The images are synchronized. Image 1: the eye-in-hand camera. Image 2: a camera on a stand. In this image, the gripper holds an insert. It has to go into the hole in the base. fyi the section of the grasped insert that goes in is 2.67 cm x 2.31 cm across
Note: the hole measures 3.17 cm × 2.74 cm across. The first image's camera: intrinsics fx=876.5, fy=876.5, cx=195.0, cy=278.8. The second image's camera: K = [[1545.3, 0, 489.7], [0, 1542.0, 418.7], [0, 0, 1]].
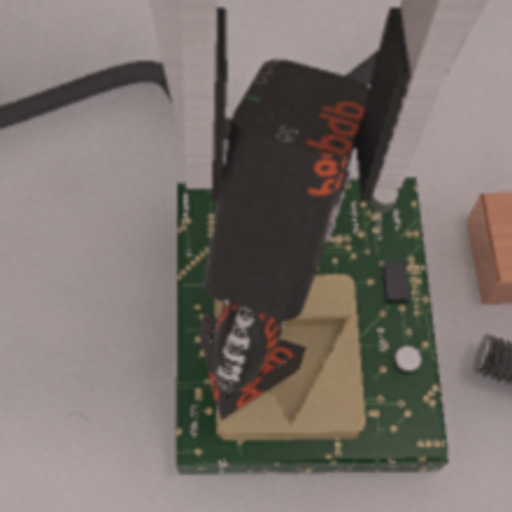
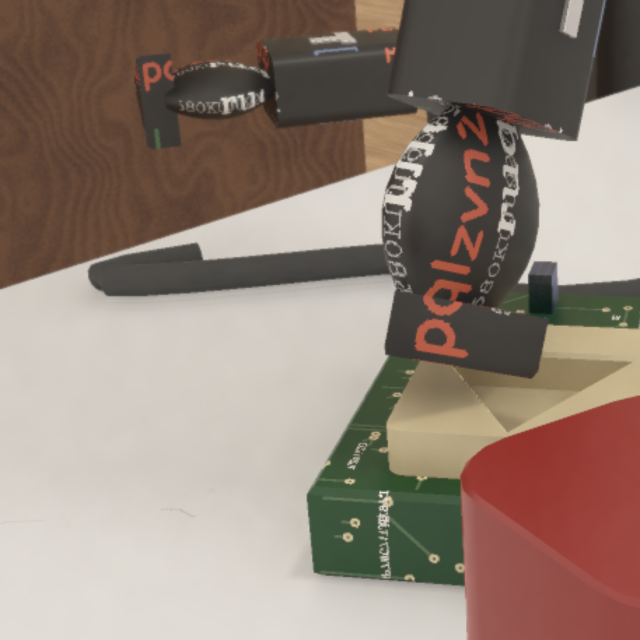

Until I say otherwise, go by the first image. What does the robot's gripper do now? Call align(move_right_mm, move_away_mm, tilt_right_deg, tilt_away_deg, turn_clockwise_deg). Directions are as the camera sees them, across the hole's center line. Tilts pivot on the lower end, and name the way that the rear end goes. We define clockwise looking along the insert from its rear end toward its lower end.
align(11.1, 10.1, -5, -25, -20)
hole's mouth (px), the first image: (287, 351)
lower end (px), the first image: (239, 376)
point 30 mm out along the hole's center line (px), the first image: (295, 310)
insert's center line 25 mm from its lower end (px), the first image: (256, 306)
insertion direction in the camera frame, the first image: [0.03, 0.38, 0.92]
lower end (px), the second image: (437, 360)
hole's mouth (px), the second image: (527, 376)
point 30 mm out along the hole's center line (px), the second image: (524, 193)
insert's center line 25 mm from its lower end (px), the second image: (468, 197)
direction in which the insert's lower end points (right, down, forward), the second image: [-0.19, 0.98, 0.08]
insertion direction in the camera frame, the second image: [0.03, 0.89, 0.45]
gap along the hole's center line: 6 mm
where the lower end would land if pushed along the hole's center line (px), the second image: (438, 394)
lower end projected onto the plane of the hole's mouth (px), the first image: (239, 383)
